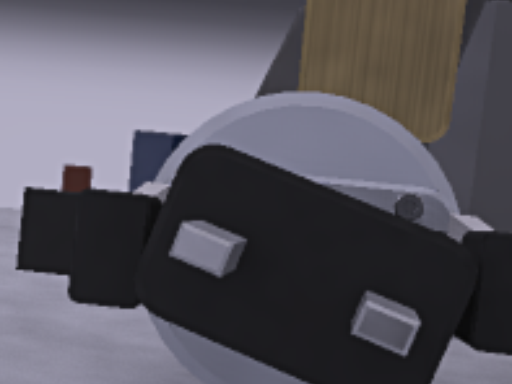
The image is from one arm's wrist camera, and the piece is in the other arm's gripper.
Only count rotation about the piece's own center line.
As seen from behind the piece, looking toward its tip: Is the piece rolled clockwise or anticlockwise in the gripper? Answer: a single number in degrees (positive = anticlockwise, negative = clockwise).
16

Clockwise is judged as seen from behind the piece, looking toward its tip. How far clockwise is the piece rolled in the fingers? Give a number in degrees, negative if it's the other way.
-16
